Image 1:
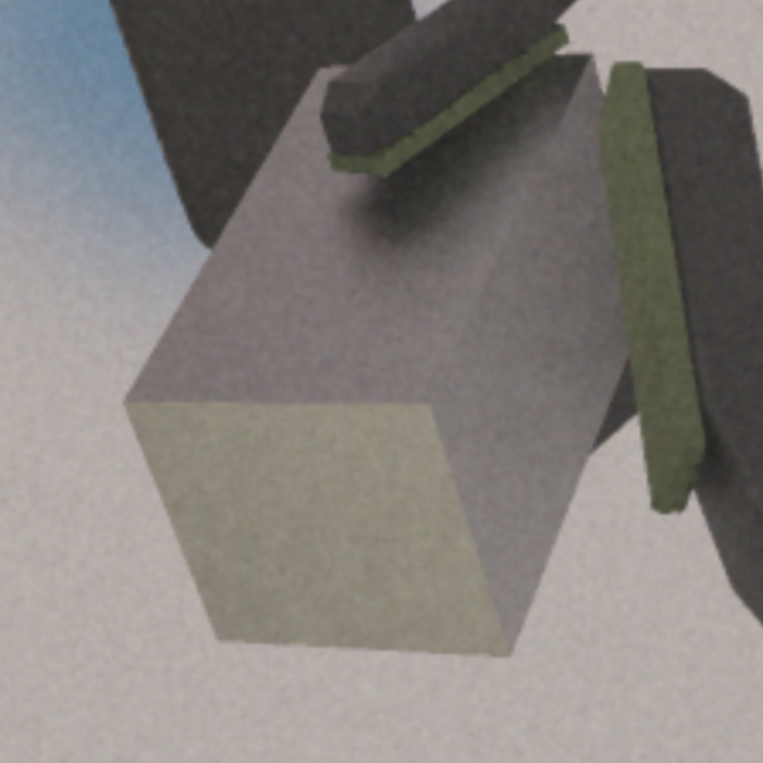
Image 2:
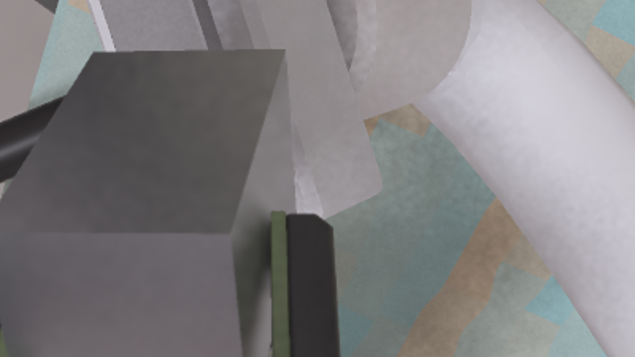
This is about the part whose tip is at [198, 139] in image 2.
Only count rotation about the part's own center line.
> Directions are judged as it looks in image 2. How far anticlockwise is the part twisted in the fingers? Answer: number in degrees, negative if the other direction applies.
4

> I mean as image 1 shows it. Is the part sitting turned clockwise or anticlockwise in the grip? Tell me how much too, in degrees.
4° clockwise

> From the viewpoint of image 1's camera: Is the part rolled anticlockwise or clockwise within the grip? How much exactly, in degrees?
4° clockwise

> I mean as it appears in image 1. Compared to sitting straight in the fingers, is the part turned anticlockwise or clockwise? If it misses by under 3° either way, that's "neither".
Clockwise
